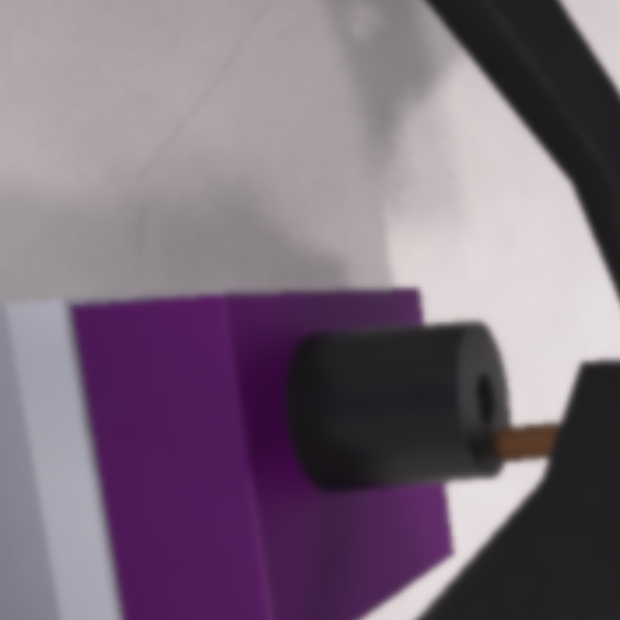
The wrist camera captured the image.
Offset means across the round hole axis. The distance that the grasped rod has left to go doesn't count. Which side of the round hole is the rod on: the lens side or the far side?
the far side

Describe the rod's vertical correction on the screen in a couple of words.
Move it up

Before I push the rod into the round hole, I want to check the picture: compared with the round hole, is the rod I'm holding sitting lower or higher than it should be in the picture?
lower

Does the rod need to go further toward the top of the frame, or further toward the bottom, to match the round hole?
Further toward the top
